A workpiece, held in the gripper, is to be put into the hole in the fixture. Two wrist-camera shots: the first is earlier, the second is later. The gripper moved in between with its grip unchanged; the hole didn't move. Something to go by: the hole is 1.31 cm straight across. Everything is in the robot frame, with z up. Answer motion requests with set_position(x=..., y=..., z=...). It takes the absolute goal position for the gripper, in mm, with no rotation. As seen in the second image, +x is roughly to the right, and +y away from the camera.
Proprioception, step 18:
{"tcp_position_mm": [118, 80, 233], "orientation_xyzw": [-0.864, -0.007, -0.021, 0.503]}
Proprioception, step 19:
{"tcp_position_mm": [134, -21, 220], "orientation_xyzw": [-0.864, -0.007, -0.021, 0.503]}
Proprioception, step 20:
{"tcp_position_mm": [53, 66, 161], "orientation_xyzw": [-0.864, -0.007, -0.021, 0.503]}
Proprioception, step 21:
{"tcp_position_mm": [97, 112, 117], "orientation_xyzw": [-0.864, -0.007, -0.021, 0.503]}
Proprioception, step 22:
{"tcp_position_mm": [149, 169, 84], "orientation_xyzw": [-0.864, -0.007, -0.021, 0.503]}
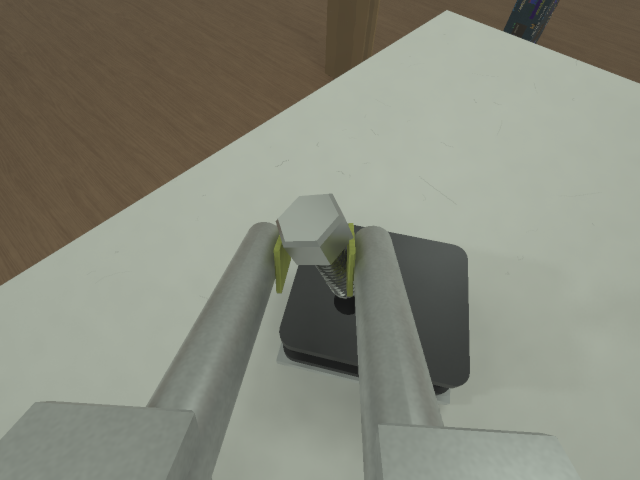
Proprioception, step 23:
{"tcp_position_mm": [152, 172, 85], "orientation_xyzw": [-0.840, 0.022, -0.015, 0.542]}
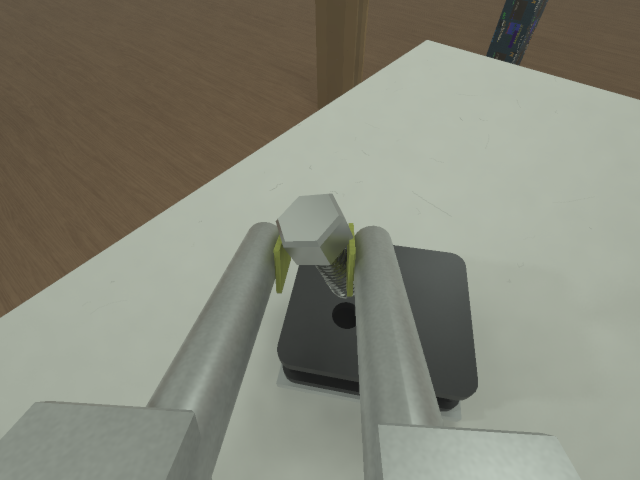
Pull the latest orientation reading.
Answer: [-0.840, 0.022, -0.015, 0.542]

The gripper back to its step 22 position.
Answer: set_position(x=149, y=169, z=84)

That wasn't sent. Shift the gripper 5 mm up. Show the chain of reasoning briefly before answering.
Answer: Now at [152, 172, 85]
Move by [0, 0, 5]
x: 152 + 0 = 152
y: 172 + 0 = 172
z: 85 + 5 = 90
Answer: set_position(x=152, y=172, z=90)

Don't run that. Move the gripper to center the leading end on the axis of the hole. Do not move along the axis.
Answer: set_position(x=153, y=173, z=85)
